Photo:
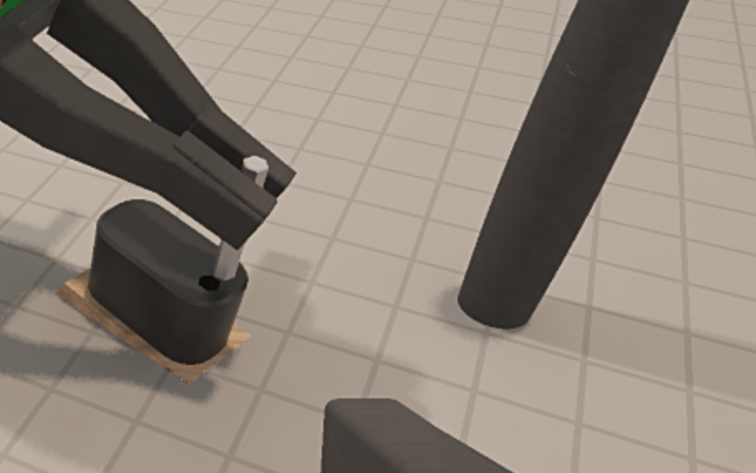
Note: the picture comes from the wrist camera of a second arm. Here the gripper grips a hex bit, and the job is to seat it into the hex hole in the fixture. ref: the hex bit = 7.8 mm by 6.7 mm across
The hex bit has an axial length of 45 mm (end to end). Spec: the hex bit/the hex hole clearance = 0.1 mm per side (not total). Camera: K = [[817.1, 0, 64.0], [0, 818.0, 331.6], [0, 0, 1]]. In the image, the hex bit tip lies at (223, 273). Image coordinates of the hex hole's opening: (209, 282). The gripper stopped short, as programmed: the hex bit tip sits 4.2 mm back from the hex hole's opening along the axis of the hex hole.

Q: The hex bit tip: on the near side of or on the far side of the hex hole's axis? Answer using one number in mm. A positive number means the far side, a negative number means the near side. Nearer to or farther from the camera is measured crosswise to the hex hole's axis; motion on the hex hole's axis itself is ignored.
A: +1.9
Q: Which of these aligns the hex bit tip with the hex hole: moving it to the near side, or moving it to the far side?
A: near side
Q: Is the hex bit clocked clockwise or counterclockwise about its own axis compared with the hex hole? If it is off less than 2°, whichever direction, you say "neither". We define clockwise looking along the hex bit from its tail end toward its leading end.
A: counterclockwise
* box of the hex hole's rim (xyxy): [198, 275, 220, 290]
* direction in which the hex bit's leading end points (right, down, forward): [-0.07, 0.66, 0.75]
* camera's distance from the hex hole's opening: 27.8 cm
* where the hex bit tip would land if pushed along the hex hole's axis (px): (220, 282)
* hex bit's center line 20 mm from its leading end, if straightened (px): (237, 227)
